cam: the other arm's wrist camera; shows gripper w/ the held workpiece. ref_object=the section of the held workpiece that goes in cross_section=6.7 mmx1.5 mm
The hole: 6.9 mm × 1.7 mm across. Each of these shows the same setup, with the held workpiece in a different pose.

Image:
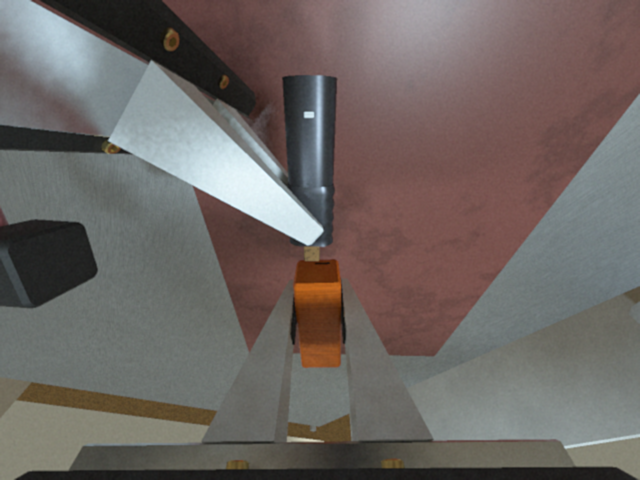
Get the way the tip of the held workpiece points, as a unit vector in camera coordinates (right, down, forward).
[-0.01, 0.87, 0.49]
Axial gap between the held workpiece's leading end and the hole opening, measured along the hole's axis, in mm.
2.3 mm

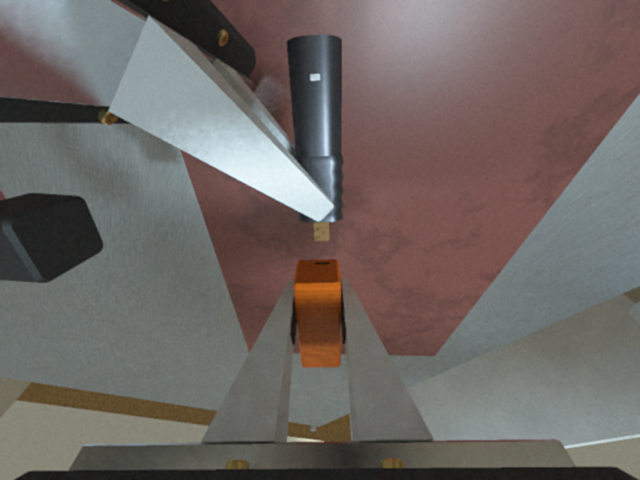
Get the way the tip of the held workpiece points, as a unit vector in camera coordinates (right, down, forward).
[0.04, 0.90, 0.44]
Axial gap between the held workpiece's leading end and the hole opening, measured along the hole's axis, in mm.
11.5 mm

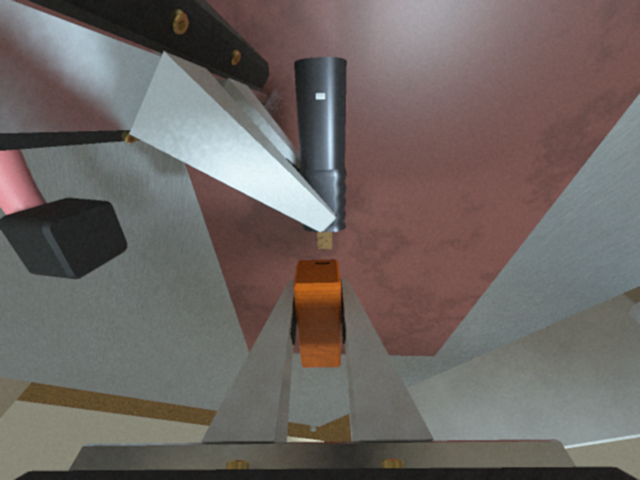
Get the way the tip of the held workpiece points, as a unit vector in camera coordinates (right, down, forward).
[0.03, 0.90, 0.44]
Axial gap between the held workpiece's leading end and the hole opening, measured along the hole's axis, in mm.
6.9 mm

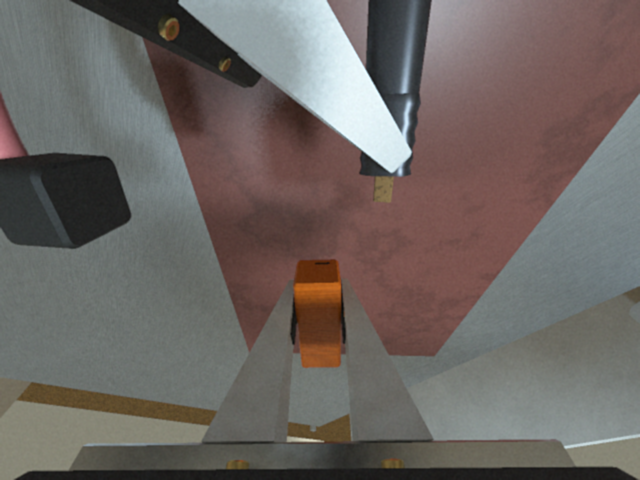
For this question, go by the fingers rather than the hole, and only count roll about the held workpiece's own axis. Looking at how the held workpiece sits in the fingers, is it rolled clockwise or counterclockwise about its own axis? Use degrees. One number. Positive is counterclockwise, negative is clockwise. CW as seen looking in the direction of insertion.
-14
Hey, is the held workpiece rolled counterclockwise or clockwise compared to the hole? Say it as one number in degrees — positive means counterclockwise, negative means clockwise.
-14
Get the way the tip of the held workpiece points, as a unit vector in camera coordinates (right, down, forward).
[0.04, 0.89, 0.46]
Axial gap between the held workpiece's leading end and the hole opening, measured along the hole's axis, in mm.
28.4 mm

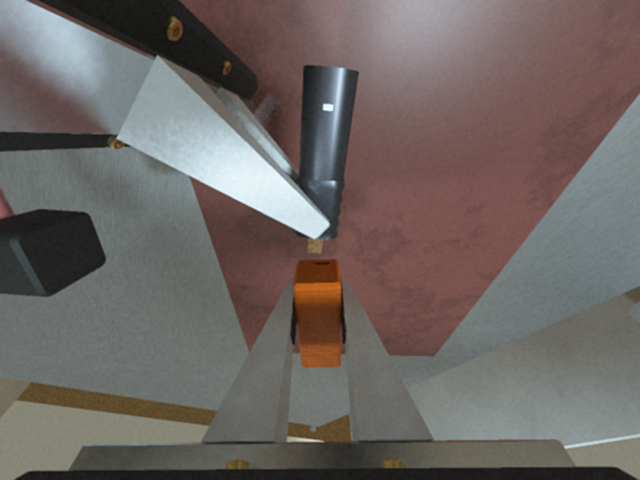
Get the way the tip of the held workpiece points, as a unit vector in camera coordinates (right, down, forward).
[-0.09, 0.85, 0.52]
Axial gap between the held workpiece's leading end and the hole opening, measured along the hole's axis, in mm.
4.8 mm

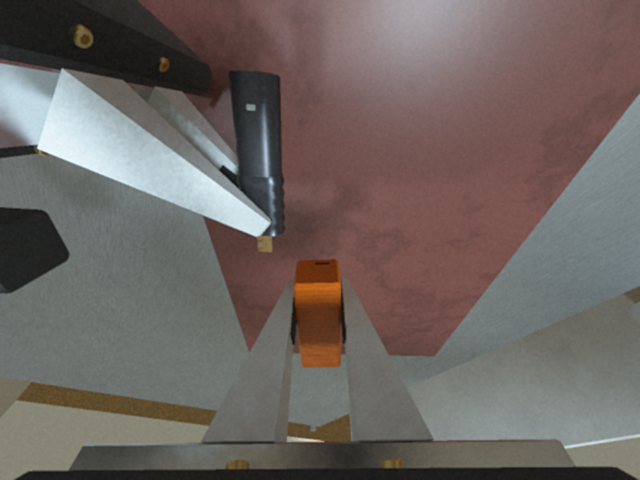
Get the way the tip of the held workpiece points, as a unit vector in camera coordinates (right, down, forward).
[-0.05, 0.89, 0.44]
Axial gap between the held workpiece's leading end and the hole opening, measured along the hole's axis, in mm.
5.1 mm
